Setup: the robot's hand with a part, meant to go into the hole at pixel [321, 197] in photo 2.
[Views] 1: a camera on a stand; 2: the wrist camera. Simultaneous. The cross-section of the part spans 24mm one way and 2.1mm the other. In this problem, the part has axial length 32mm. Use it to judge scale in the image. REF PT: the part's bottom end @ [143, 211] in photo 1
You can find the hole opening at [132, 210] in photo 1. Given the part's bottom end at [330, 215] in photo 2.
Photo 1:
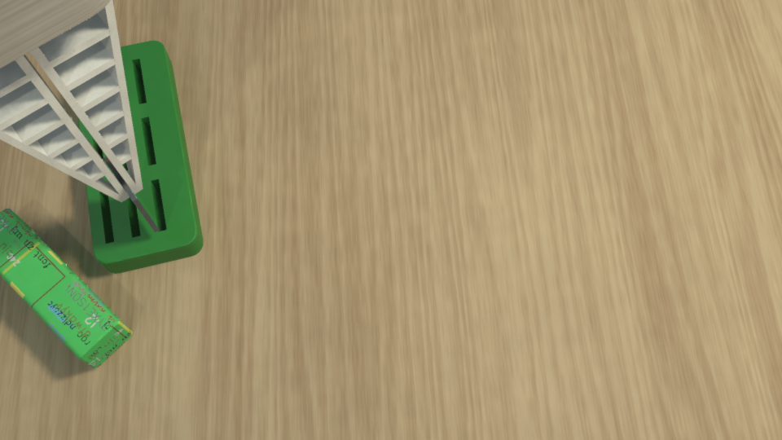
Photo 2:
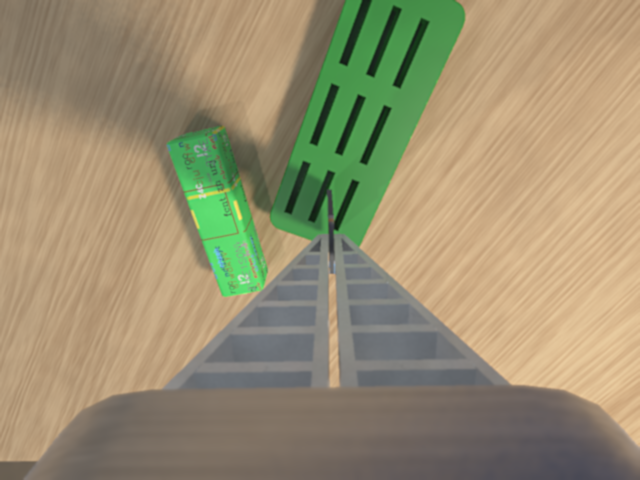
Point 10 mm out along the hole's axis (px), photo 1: [125, 201]
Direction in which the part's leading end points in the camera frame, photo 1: [0.00, 0.40, 0.92]
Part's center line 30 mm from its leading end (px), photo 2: [331, 243]
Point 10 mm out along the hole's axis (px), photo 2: [321, 204]
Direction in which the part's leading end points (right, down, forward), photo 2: [0.01, -0.40, 0.92]
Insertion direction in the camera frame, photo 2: [0.01, -0.42, 0.91]
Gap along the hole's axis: 6.2 mm
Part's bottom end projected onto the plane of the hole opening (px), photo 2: [329, 210]
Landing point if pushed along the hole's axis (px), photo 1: [147, 216]
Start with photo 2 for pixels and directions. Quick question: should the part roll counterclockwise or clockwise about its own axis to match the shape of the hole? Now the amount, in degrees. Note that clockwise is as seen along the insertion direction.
Clockwise, 23°
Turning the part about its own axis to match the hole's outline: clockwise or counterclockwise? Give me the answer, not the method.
Clockwise
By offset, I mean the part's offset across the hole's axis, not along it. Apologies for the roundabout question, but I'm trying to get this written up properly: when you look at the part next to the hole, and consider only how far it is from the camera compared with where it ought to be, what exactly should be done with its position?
Move it closer to the camera
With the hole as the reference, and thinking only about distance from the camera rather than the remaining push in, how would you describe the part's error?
Further from the camera than the target
